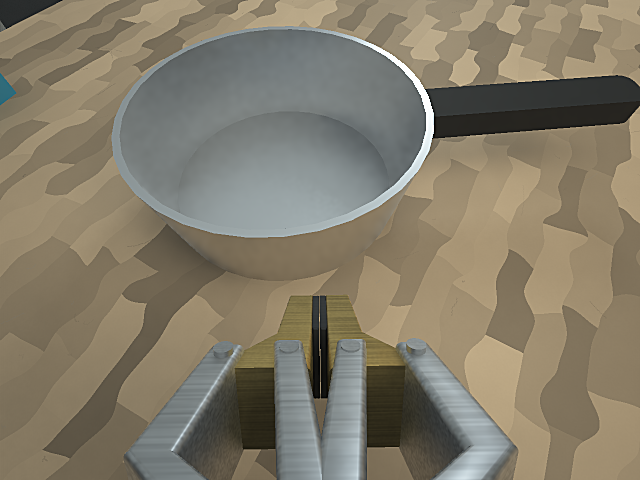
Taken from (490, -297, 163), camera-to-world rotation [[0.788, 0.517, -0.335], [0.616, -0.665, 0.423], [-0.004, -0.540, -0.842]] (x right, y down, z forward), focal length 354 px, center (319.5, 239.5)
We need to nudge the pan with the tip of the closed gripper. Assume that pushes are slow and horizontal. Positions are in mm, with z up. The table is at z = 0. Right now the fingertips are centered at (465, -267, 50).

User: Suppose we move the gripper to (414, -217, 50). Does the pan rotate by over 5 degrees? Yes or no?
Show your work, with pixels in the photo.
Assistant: The push goes from (319, 327) to (297, 169).
In the photo, it goes mostly up.
The center of mass is at (294, 158). Projected to the push's height, it's at (290, 113).
The push's line passes through the center of mass.
Pushing up, through the center of mass, slides it with almost no turn.
Answer: No
